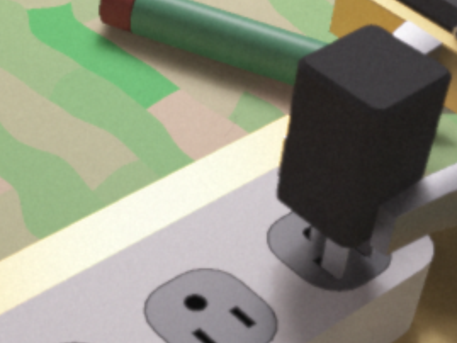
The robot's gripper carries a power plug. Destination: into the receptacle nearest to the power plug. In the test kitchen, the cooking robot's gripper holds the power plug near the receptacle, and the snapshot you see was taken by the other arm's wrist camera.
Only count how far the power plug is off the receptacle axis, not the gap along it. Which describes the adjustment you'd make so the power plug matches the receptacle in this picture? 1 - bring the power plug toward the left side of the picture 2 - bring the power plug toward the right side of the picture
1
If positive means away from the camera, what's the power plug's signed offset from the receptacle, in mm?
-3.8 mm
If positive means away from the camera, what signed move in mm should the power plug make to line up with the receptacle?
+3.8 mm
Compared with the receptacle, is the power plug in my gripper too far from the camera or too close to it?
It's too close to the camera.
